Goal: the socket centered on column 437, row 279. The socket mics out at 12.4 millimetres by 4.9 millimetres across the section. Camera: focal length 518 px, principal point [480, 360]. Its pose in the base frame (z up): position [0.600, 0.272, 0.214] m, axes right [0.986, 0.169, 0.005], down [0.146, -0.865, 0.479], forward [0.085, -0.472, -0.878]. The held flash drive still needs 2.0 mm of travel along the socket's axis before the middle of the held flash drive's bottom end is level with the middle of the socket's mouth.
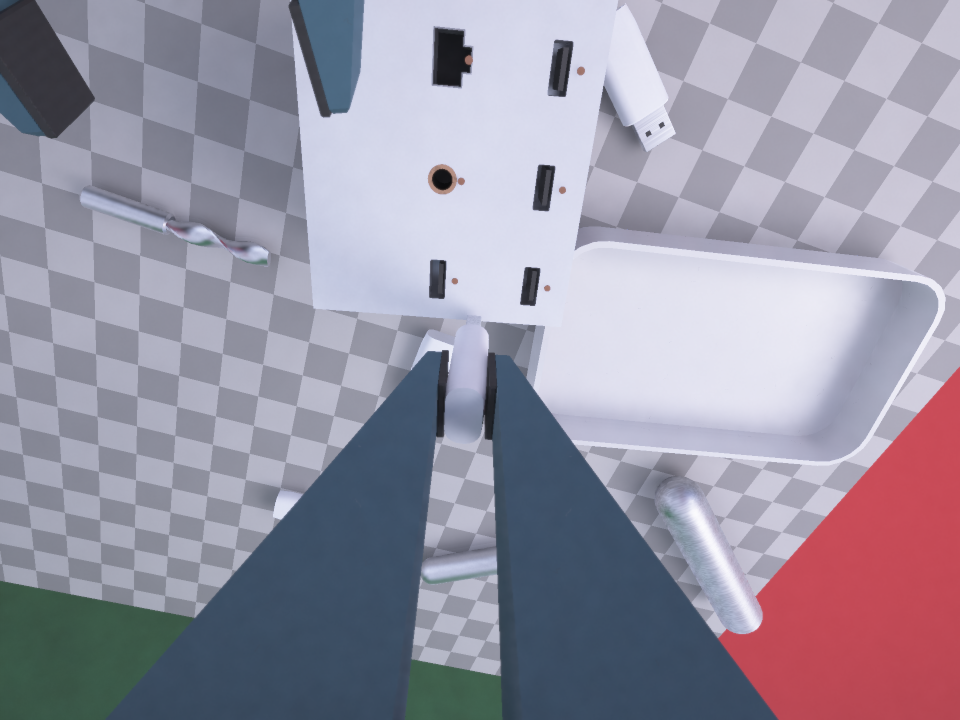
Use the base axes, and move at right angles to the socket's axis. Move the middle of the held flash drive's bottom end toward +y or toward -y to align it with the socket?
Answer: +y
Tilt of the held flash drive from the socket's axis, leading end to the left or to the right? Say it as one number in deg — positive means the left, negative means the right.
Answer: -2
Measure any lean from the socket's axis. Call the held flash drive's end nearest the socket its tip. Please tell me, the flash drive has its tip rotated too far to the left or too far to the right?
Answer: Too far to the right.
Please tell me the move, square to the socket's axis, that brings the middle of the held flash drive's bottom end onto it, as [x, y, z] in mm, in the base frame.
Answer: [-13.4, 14.9, 0.0]
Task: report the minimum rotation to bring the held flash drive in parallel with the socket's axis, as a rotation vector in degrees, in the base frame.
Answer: [0, 2, 0]
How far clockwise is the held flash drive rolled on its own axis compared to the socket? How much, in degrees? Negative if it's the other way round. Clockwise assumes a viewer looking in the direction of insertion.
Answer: -1
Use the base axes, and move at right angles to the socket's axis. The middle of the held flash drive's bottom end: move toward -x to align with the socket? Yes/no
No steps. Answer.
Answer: Yes
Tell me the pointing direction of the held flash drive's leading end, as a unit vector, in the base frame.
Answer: [0.04, 0.01, -1.00]
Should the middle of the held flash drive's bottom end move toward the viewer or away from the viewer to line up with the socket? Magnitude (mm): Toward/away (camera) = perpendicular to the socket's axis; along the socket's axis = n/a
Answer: Toward, 15.7 mm
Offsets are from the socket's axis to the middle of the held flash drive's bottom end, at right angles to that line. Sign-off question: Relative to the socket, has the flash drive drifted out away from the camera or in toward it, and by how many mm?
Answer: Out away from the camera, 15.7 mm
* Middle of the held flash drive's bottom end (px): [473, 332]
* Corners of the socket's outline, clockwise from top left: [430, 259], [446, 260], [444, 299], [428, 298]
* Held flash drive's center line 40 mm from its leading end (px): [465, 402]
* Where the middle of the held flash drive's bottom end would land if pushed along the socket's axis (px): [473, 330]
